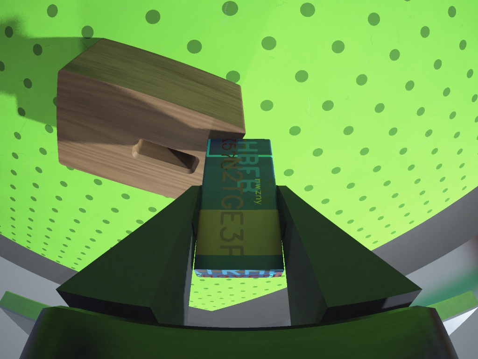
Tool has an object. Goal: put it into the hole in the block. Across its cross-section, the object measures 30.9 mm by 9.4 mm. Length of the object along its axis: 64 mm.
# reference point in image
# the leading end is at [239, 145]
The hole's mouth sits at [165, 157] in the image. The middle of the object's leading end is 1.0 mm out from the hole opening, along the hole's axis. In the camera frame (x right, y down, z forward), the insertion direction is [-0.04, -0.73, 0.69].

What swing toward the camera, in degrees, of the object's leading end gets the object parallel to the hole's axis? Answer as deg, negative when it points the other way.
-5

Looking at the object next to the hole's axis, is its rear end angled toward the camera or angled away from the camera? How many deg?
away, 5 degrees

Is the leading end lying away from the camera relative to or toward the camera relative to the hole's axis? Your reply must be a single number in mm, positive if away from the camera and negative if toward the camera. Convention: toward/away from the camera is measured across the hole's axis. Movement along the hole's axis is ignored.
-13.9

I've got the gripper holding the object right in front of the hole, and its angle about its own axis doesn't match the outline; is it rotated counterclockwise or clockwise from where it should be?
It's rotated 26° counterclockwise from where it should be.

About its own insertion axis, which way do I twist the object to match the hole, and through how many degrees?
Clockwise, through 26 degrees.

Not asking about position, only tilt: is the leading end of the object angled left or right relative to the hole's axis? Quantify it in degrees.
right, 1 degree
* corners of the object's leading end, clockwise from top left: [207, 138], [270, 138], [269, 152], [208, 152]
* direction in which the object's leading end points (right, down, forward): [0.00, -0.78, 0.63]
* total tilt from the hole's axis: 5 degrees
